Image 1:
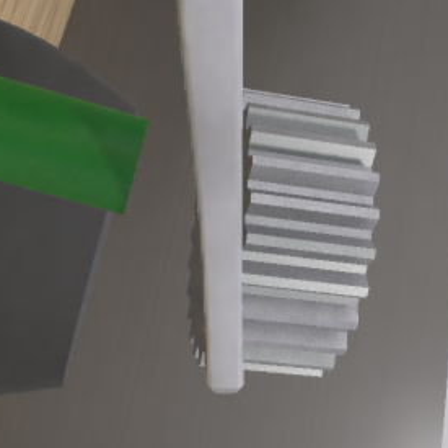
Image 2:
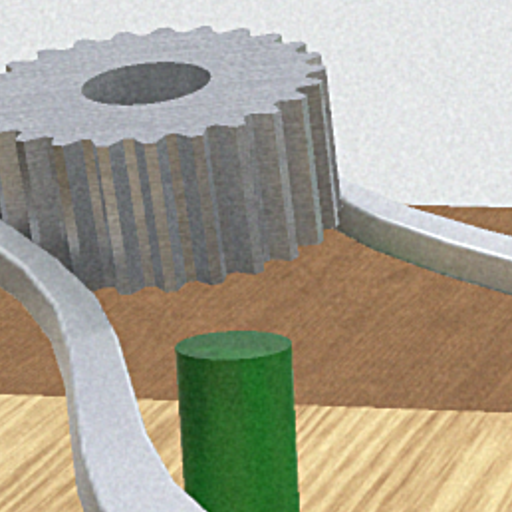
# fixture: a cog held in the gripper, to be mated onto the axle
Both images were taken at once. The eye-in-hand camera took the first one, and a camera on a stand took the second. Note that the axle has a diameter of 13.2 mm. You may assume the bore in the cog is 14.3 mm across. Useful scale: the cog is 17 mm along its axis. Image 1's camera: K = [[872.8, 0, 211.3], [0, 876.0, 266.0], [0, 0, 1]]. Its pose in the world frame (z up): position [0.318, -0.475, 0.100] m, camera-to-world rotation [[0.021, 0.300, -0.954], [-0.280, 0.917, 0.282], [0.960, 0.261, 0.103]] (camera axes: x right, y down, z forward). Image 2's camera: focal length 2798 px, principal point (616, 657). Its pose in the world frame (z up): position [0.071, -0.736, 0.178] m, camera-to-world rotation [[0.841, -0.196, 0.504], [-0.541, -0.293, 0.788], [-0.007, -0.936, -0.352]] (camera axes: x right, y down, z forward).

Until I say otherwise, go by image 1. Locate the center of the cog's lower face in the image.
(215, 227)
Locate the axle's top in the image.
(135, 167)
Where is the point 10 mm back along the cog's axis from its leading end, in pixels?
(282, 236)
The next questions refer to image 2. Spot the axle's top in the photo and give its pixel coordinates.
(233, 344)
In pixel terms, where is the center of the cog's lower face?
(167, 225)
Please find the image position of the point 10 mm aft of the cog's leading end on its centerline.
(154, 140)
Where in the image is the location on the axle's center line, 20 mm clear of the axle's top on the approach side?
(223, 169)
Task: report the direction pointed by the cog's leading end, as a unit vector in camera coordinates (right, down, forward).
[0.06, 0.86, 0.50]
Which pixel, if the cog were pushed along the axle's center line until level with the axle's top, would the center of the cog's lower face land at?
(174, 339)
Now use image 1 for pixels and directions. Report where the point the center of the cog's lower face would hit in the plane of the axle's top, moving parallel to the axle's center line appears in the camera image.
(126, 202)
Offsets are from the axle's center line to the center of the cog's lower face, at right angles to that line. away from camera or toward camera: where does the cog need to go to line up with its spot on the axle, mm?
toward camera, 5.8 mm
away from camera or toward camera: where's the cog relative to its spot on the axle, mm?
away from camera, 5.8 mm
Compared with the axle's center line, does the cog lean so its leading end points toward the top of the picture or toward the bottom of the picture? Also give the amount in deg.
8° down
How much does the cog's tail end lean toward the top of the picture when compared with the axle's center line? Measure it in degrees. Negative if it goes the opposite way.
+8
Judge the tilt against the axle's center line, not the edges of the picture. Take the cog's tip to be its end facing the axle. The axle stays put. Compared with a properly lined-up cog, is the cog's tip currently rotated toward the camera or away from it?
The tip is rotated 6° toward the camera.
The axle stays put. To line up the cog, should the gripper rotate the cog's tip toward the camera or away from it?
Rotate the tip 6° away from the camera.
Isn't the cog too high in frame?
No
